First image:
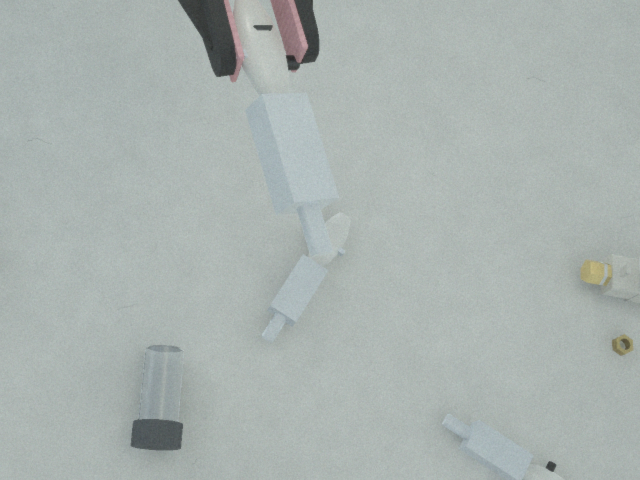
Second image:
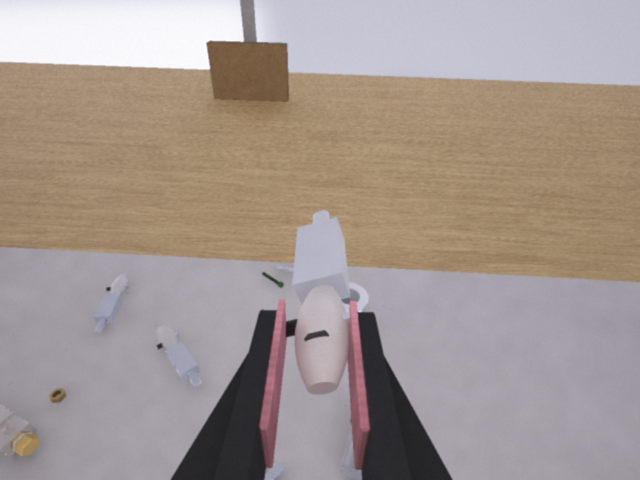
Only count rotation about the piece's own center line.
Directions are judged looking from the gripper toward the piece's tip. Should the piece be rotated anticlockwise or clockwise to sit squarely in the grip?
Clockwise
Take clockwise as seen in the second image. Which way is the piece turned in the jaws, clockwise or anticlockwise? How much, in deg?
Anticlockwise, 19°
